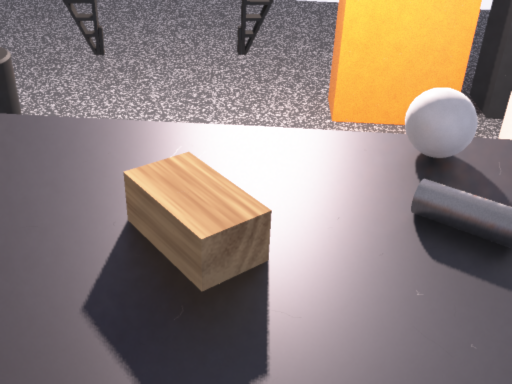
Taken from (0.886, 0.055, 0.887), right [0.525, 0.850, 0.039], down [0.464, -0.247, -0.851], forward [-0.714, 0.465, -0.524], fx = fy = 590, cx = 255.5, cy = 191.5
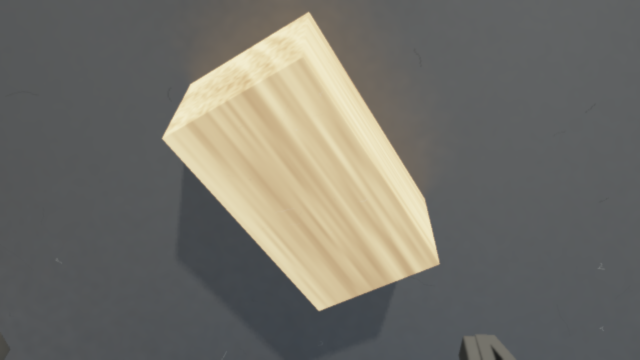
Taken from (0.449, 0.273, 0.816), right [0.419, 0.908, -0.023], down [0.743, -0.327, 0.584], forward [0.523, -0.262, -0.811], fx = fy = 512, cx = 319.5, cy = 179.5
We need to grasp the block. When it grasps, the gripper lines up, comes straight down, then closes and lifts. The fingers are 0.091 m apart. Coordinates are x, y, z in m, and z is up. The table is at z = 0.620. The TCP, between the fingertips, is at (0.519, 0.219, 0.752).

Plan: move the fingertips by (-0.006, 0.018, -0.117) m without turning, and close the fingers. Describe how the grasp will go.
It slips out as the fingers close.

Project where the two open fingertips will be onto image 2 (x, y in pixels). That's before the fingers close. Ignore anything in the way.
(193, 54) and (440, 54)

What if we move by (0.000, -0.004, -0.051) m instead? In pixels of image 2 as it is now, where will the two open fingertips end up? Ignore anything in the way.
(89, 192) and (410, 194)

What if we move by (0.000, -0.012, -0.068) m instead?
(89, 168) and (378, 169)

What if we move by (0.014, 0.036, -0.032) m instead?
(222, 228) and (594, 231)
